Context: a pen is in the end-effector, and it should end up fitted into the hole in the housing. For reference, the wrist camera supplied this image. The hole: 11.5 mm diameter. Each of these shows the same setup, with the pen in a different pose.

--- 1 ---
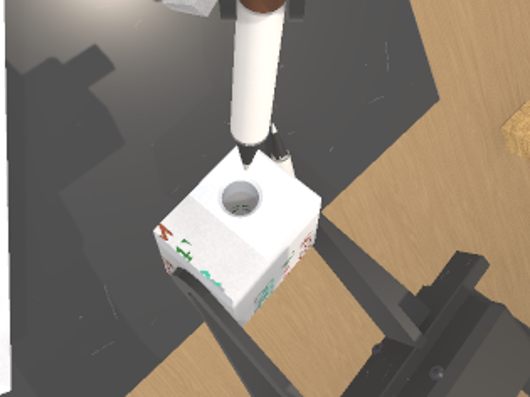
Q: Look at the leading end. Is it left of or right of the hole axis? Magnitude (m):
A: right, 0.002 m
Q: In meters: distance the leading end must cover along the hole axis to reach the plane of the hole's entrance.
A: 0.011 m

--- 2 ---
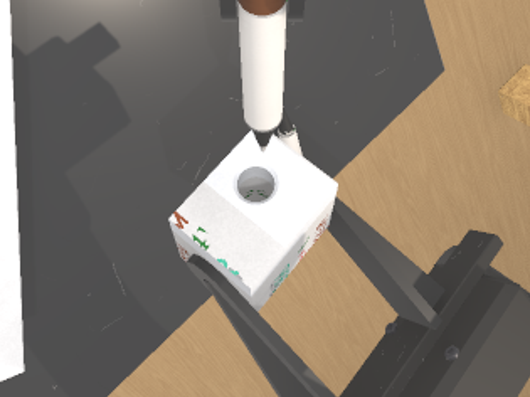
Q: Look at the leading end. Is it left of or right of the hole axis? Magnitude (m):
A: right, 0.002 m
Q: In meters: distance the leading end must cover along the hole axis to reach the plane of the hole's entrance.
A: 0.005 m
